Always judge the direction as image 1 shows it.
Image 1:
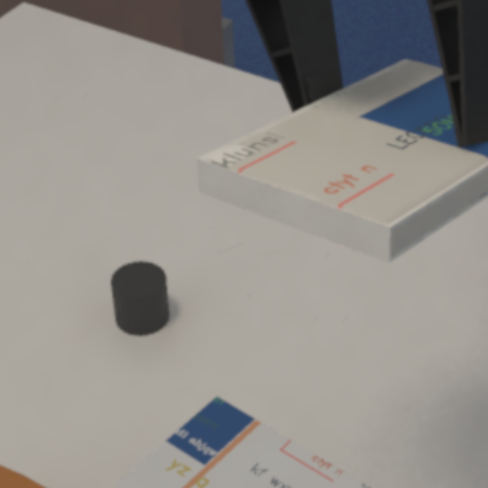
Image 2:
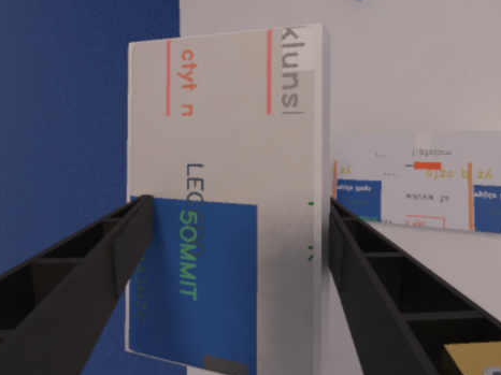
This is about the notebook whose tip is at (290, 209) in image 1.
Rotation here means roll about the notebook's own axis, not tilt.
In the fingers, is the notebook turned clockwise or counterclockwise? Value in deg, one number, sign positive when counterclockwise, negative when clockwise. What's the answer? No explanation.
-25
